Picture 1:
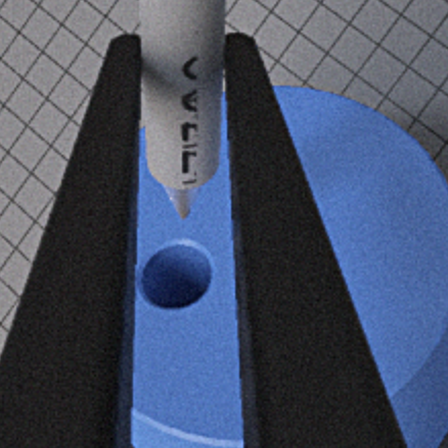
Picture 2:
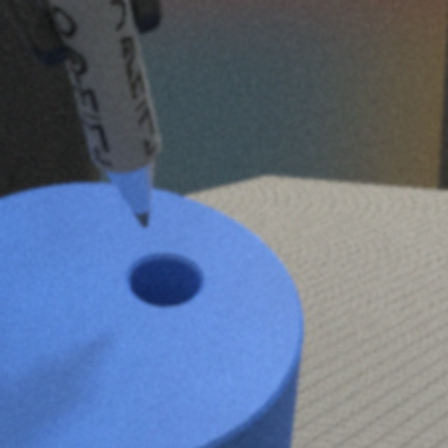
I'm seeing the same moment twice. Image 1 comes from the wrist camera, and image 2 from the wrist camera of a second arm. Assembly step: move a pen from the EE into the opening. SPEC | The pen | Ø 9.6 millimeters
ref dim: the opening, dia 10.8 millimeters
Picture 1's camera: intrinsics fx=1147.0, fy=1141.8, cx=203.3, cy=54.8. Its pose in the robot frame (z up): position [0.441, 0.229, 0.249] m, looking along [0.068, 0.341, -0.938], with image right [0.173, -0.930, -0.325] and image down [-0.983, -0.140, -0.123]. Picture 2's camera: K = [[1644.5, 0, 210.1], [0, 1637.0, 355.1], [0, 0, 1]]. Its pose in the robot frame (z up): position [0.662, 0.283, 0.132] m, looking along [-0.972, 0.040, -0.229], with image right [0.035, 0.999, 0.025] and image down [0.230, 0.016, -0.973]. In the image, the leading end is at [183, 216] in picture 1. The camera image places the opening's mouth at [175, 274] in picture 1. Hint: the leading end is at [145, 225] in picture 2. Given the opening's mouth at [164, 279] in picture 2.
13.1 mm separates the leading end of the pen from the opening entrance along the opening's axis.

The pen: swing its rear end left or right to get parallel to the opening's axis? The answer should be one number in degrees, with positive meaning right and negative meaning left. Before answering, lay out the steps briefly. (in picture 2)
Leading end at [145, 225]
30 mm back along its center line: [104, 61]
If it were straight, that would be at [147, 51]
The difference has a component of 43.0 px left
At about 7.73 px/mm, that's 43.0 / 7.73 = 5.6 mm
Its rear end leans asin(5.6 / 30) = 11° that way, so its leading end points right
Answer: 11
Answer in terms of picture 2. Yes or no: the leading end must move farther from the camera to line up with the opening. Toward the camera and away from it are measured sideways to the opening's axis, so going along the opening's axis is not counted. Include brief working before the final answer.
Picture 2: leading end at [145, 225], opening at [164, 279]
Picture 1: leading end at [183, 216], opening at [175, 274]
Let g be the gap along the axis, d the offset away from picture 2's camera, and s the offset to the right in picture 2
s ≈ -3.0 mm
In picture 2 it looks 7.7 mm out along the axis: 0.73 g + 0.68 d + 0.01 s = 7.7
In picture 1 it looks 6.9 mm out along the axis: 0.51 g - 0.65 d + 0.56 s = 6.9
Solving: g = 13.2 mm, d = -2.8 mm
Answer: Yes
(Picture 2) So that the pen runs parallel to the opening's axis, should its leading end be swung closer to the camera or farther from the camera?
Closer
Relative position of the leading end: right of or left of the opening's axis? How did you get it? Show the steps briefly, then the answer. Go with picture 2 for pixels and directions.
Leading end at [145, 225], opening at [164, 279]
Gap along the axis ≈ 13.1 mm
Pushed straight in, it lands at [144, 292]
Its miss has a component of 20.5 px left
Scale that way ≈ 6.71 px/mm
Offset = 20.5 / 6.71 = 3.1 mm
Answer: Left
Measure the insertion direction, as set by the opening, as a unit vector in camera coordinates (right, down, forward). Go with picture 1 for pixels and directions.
[0.18, 0.63, 0.76]
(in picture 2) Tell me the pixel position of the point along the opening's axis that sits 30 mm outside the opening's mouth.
[169, 119]
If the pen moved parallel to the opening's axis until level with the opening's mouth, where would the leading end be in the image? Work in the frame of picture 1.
[200, 261]
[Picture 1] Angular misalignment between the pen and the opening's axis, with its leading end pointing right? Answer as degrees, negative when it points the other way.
-10
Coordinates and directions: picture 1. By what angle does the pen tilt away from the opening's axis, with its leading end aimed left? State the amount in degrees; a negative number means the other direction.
10
